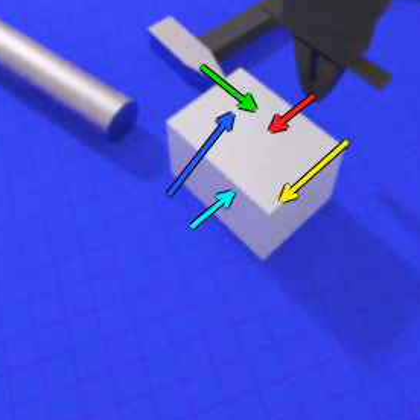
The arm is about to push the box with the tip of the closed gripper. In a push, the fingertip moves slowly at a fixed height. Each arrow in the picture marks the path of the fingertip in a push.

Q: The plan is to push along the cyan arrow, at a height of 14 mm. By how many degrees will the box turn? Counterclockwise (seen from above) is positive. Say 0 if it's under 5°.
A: 0
